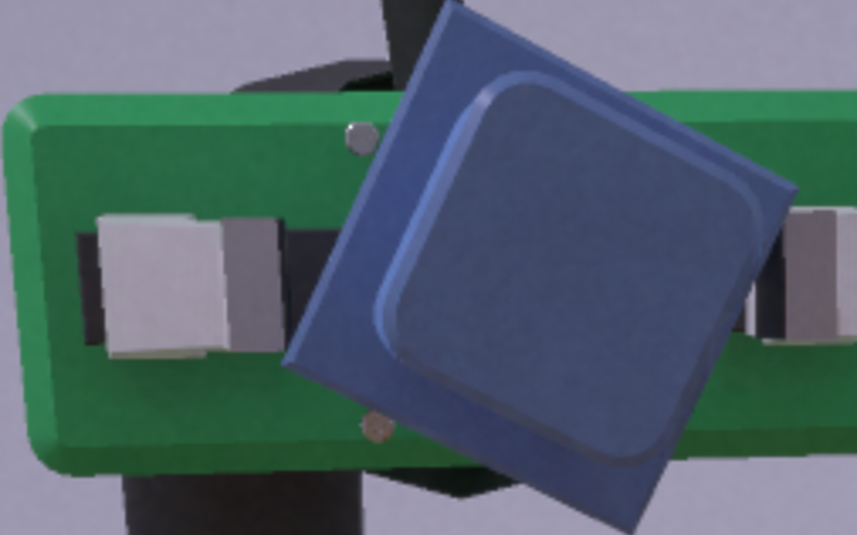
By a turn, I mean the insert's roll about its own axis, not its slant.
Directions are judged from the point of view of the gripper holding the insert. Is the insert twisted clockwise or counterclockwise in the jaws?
counterclockwise
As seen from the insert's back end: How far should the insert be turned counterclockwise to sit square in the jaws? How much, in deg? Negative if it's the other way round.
-28
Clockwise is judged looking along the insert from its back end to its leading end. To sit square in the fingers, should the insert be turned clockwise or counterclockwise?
clockwise
